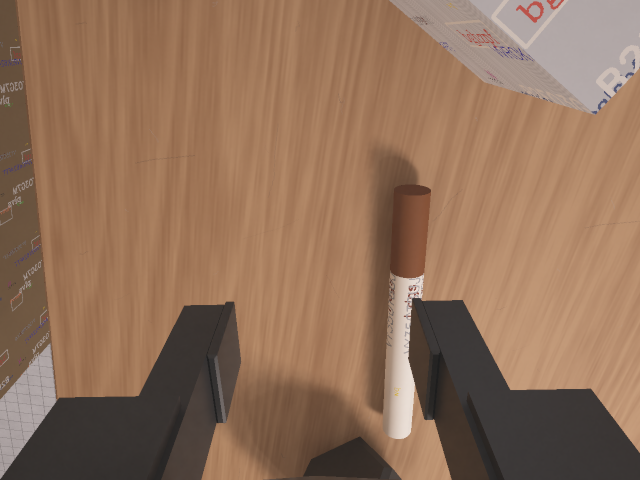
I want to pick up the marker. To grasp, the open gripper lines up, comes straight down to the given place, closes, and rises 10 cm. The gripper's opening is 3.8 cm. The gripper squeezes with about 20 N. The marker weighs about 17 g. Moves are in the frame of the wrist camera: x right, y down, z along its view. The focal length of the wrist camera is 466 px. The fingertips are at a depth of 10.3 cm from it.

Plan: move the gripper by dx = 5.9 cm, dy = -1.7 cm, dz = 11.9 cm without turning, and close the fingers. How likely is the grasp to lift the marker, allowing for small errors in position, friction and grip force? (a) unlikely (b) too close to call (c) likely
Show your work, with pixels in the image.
Open fingertips: (405, 248) and (485, 246)
Their height above the table: 0.4 cm
Way in: a finger hits the marker at (408, 274).
Answer: a

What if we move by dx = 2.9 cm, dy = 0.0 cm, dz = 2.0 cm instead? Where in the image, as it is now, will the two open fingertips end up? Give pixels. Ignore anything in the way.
(361, 316) and (505, 314)

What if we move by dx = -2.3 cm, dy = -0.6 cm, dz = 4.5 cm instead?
(190, 285) and (309, 282)

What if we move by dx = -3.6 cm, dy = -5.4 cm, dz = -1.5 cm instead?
(34, 62) and (232, 57)

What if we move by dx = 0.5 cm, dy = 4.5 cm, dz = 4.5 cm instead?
(279, 444) and (398, 442)
